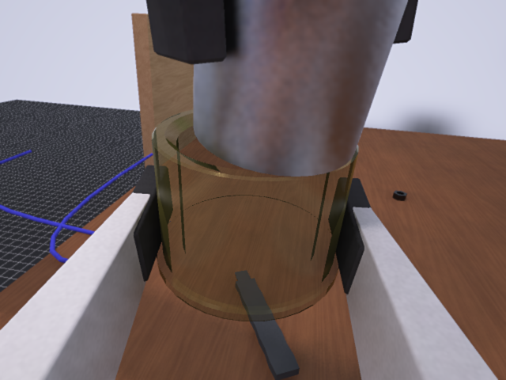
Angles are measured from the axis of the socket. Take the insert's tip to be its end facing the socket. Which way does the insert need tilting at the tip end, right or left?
Right
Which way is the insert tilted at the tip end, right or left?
Left
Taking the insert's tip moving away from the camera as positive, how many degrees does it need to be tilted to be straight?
-7°
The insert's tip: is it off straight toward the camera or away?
Away, by 7°.
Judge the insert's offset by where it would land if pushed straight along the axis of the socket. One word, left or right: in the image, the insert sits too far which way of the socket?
right
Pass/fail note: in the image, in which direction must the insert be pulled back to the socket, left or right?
Left
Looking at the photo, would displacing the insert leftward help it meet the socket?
Yes
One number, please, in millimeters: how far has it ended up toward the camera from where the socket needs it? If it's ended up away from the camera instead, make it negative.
+4.5 mm
